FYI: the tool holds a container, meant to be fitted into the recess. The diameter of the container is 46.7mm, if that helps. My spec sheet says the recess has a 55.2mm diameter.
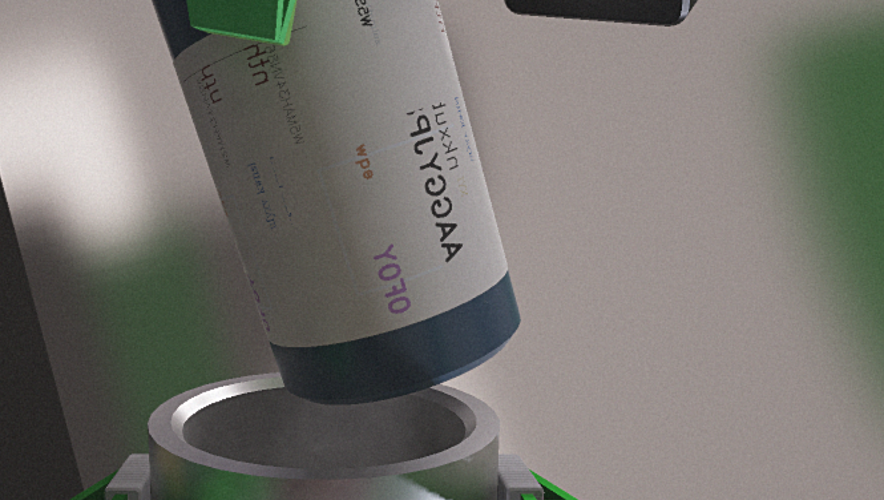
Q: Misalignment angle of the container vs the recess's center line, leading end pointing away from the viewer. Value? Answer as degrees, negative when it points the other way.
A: 5

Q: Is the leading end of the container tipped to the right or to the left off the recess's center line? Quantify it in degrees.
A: 17° right
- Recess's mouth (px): (323, 412)
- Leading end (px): (401, 355)
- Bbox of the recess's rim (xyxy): [182, 377, 465, 464]
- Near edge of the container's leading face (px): (411, 393)
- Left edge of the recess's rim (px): (186, 410)
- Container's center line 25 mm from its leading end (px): (364, 231)
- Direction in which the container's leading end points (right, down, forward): [0.30, 0.93, 0.21]
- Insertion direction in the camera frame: [0.00, 0.99, 0.16]
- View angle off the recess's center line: 73°
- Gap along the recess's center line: 11.8 mm
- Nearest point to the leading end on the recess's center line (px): (323, 353)
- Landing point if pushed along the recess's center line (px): (401, 414)
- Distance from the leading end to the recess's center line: 15.1 mm
